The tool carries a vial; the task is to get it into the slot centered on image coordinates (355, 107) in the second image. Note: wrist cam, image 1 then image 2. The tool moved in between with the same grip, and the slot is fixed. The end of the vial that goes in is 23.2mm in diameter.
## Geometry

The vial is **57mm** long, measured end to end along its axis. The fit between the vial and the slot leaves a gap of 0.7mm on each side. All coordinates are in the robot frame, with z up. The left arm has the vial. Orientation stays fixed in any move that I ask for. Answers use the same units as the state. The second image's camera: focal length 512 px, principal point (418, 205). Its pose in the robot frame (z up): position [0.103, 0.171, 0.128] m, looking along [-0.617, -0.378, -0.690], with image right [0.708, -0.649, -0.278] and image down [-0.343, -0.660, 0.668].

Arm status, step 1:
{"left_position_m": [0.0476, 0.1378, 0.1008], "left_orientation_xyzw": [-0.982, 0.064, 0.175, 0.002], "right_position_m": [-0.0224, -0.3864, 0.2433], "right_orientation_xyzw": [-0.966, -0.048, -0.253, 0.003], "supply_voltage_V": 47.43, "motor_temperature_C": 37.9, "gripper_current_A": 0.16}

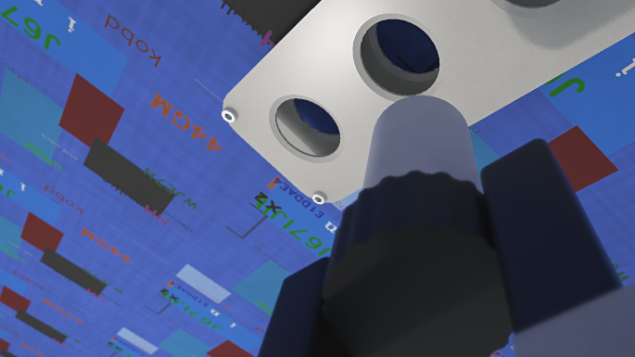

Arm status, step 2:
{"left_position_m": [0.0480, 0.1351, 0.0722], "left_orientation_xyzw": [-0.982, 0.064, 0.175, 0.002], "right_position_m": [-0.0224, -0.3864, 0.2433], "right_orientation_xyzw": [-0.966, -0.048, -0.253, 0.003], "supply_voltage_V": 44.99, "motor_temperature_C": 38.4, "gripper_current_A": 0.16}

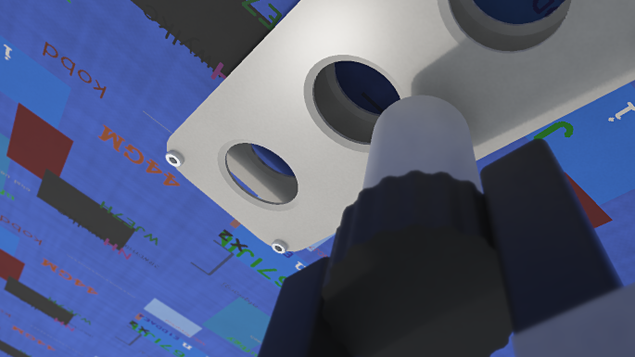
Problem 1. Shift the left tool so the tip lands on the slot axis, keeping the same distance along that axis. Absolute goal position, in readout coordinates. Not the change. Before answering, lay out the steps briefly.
Now at [0.0480, 0.1351, 0.0722]
Move by [-0.0138, 0.0138, 0.0000]
x: 0.0480 - 0.0138 = 0.0342
y: 0.1351 + 0.0138 = 0.1489
z: 0.0722 + 0.0000 = 0.0722
Answer: [0.0342, 0.1489, 0.0722]
